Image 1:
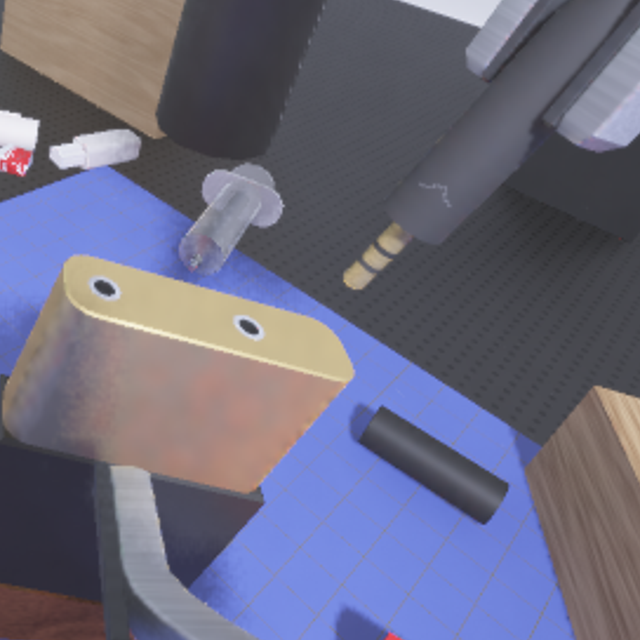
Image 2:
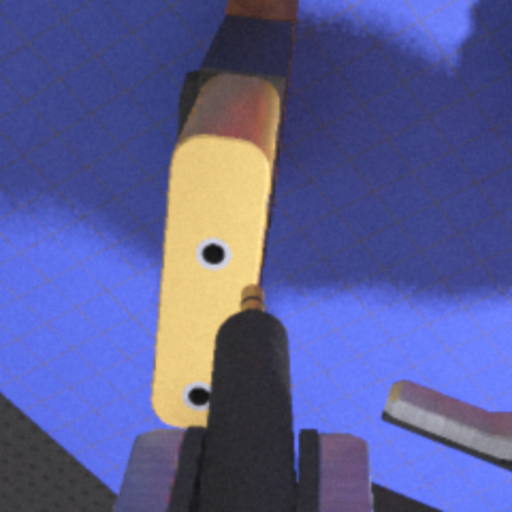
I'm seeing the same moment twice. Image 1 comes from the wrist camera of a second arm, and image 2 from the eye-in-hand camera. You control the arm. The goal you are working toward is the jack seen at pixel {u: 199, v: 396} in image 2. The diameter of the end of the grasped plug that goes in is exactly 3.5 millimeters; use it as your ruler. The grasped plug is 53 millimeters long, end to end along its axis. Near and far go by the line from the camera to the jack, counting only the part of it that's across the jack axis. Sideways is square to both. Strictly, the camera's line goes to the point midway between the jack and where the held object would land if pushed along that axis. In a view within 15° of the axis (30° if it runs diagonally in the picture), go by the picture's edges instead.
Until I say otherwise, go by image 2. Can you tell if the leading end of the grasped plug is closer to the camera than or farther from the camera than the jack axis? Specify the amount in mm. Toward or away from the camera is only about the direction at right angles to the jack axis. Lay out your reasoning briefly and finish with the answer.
Image 2: tip at (252, 293), jack at (199, 396)
Image 1: tip at (350, 283), jack at (104, 288)
Let g be the gap along the axis, d the offset away from image 2's camera, and s the offset to the right in image 2
s ≈ 5.4 mm
In image 2 it looks -15.3 mm out along the axis: 0.6 g + 0.8 d - 0.02 s = -15.3
In image 1 it looks 19.3 mm out along the axis: 0.81 g - 0.18 d - 0.56 s = 19.3
Solving: g = 20.0 mm, d = -34.0 mm
Answer: closer, 34.0 mm
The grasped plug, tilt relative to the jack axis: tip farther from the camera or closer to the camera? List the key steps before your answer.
If it were straight, the grasped plug would be seen about 30° from end-on
It's seen about 27° from end-on
Its rear end leans 30 - 27 = 3° closer to the camera, so its tip points farther from the camera
Answer: farther
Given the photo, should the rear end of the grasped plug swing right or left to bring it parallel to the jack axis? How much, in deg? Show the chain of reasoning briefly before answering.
Tip at (252, 293)
30 mm back along its center line: (250, 416)
If it were straight, that would be at (232, 429)
The difference has a component of 15.2 px right
At about 8.8 px/mm, that's 15.2 / 8.8 = 1.7 mm
Its rear end leans asin(1.7 / 30) = 3° that way, so its tip points left
Answer: left, 3 deg
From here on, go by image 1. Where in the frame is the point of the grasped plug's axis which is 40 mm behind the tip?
(553, 75)
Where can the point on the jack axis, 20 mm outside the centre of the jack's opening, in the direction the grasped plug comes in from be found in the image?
(152, 198)
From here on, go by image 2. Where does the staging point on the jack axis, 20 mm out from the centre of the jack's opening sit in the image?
(181, 476)
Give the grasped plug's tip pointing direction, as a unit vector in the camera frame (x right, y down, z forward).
[-0.04, -0.24, 0.97]
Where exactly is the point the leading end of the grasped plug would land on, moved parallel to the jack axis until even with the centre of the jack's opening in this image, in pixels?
(262, 232)
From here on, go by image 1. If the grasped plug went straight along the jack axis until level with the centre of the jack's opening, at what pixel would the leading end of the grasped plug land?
(286, 365)
